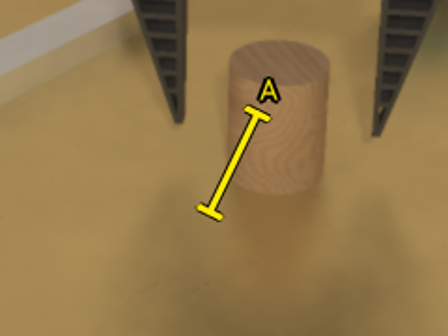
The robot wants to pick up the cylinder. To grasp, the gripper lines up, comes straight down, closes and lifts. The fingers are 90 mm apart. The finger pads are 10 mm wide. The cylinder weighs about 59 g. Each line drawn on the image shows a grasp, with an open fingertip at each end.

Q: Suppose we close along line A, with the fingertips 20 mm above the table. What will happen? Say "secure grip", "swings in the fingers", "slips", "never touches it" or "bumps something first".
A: bumps something first
